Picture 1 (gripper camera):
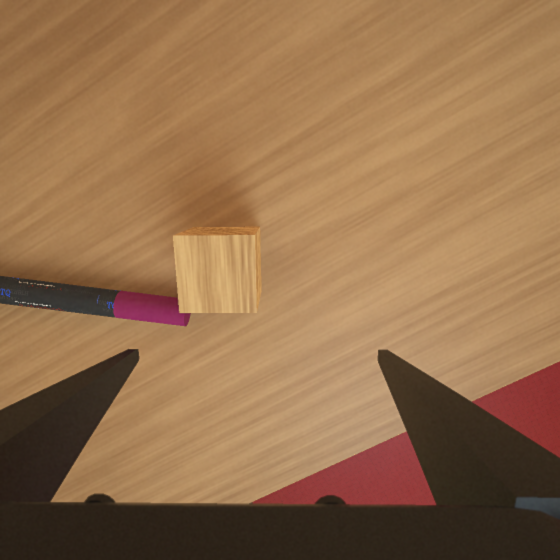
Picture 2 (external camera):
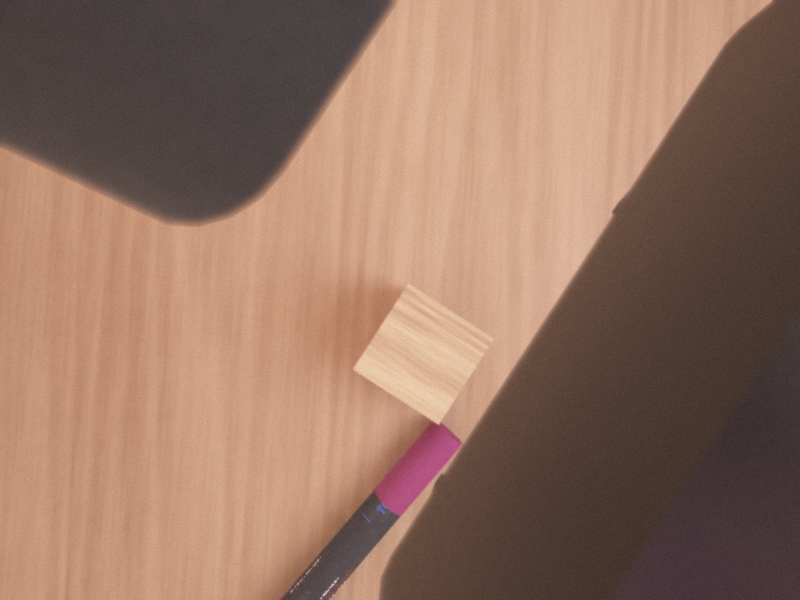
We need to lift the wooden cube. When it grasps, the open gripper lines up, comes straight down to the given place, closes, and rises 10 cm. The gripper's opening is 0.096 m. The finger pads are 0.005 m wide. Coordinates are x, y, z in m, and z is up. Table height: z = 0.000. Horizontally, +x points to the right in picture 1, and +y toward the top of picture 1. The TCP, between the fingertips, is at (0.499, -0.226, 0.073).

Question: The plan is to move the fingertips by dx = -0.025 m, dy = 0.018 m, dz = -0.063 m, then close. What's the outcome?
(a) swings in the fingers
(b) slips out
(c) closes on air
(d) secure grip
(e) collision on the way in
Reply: d

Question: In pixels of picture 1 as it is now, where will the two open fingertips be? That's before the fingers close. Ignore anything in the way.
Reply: (135, 274) and (305, 274)

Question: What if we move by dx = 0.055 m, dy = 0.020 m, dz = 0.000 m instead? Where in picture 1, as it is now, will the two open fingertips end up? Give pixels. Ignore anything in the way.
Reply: (275, 306) and (524, 306)

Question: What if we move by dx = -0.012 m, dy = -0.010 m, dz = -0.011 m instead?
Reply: (124, 362) and (341, 362)

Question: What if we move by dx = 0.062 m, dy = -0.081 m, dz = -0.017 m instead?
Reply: (290, 484) and (479, 486)

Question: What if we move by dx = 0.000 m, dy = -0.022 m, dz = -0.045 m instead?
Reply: (176, 353) and (353, 353)
